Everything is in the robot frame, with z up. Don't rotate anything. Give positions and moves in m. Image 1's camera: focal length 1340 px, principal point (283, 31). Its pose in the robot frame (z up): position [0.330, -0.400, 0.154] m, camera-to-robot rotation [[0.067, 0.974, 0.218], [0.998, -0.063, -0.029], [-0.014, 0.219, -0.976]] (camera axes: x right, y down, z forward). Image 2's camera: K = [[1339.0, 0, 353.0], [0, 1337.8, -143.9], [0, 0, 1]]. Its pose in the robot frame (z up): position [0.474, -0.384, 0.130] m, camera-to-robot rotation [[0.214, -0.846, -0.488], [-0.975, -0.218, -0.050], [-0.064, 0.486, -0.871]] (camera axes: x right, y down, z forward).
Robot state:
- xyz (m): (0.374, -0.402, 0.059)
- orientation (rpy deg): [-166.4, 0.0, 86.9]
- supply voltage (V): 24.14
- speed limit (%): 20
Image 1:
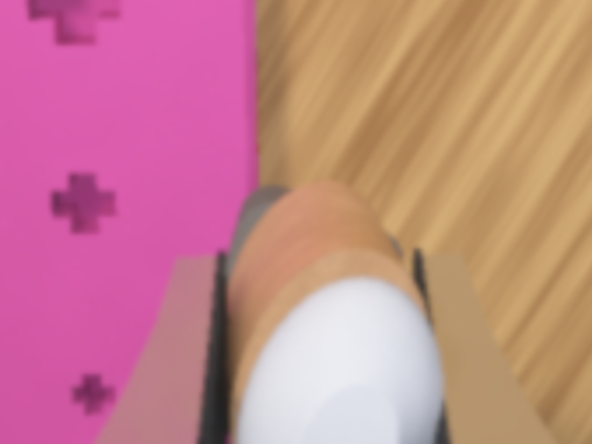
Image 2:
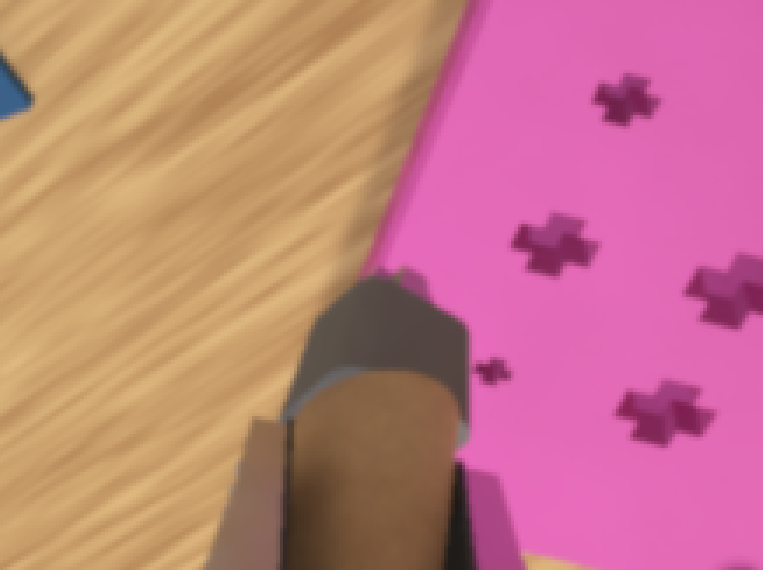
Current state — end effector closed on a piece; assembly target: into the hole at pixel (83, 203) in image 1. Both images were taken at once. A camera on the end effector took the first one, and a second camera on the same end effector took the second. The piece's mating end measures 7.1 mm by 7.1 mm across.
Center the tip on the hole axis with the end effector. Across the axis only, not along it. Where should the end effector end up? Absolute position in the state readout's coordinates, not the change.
(0.379, -0.427, 0.059)
